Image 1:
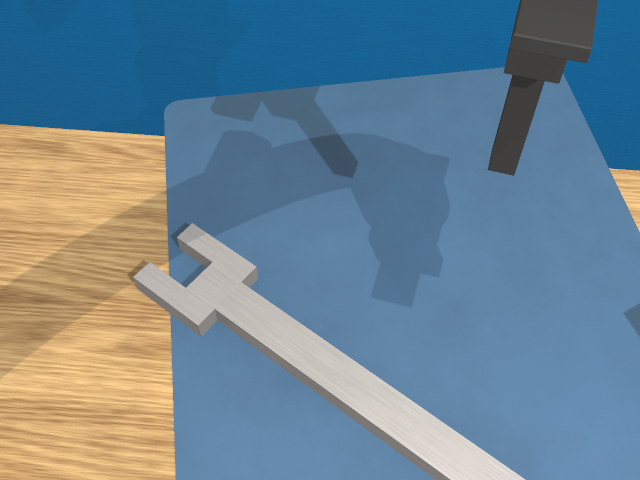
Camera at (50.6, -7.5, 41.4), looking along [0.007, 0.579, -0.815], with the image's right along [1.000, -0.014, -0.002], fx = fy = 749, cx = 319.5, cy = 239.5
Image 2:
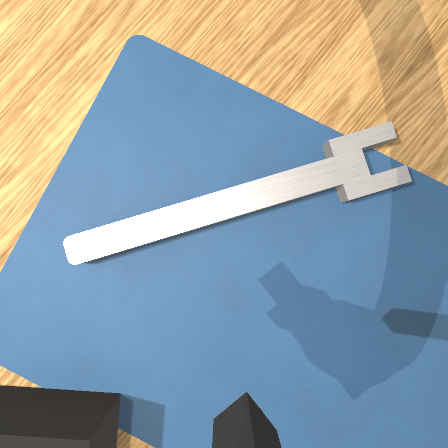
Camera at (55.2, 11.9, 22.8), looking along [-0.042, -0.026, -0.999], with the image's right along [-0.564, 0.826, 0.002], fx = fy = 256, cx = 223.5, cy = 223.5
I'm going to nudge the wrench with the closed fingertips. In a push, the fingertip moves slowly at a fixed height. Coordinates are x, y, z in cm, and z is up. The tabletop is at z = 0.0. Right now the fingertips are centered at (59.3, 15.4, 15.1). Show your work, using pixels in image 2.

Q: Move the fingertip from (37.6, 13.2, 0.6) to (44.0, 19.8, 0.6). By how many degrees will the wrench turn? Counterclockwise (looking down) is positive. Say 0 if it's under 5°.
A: Center of mass: (250, 197)
Path: (347, 81) to (369, 181)
Looking along the push, its line passes 10.6 cm left of the center of mass.
Pushing on the left turns it clockwise.
Answer: -16
